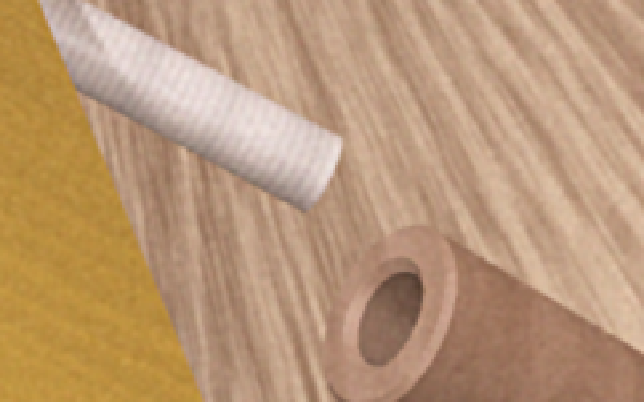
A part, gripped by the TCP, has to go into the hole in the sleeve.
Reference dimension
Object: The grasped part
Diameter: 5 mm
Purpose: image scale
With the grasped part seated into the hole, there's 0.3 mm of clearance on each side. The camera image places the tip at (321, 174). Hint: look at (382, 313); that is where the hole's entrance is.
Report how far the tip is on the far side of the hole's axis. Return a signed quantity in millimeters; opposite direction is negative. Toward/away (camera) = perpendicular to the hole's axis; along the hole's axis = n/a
+8

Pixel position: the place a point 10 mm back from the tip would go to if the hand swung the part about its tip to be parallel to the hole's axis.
(187, 95)

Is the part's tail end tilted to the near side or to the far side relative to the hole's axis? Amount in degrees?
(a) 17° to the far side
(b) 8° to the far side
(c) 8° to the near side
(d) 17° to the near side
a

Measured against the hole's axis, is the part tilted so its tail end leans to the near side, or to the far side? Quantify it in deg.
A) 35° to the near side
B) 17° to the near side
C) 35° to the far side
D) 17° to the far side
D

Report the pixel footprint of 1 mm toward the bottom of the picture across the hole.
18.4

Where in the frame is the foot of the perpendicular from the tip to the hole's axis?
(343, 291)

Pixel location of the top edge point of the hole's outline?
(405, 268)

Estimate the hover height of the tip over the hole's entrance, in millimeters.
3

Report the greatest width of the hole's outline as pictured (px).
101

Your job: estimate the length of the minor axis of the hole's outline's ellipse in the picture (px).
56

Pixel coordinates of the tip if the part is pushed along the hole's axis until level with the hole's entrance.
(357, 195)
